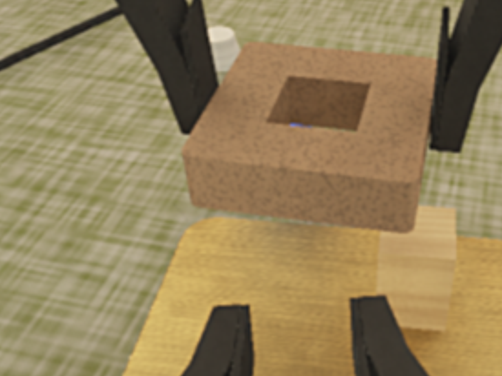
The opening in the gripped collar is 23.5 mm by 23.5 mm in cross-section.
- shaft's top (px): (418, 229)
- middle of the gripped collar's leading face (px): (321, 152)
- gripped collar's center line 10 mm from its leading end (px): (320, 122)
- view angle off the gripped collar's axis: 53 degrees
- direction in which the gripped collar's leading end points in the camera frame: [0.01, 0.76, 0.65]
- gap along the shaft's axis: 29 mm
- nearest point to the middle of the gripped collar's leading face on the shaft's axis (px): (425, 152)
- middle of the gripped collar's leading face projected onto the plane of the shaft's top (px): (323, 229)

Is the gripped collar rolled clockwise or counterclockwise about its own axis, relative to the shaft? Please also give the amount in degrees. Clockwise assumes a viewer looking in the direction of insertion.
4 degrees clockwise

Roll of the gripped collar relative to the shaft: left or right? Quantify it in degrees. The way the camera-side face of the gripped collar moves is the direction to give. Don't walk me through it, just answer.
4 degrees left

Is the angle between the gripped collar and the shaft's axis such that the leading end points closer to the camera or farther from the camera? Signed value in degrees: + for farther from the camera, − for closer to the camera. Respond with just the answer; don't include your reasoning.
1

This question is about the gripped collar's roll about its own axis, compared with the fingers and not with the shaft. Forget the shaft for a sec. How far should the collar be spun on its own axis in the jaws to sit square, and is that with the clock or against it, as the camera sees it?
4 degrees against the clock

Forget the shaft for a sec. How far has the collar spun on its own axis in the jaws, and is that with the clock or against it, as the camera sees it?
4 degrees with the clock

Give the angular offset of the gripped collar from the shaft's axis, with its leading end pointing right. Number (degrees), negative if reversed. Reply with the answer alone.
0

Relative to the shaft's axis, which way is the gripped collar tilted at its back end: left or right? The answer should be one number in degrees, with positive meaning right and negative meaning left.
0
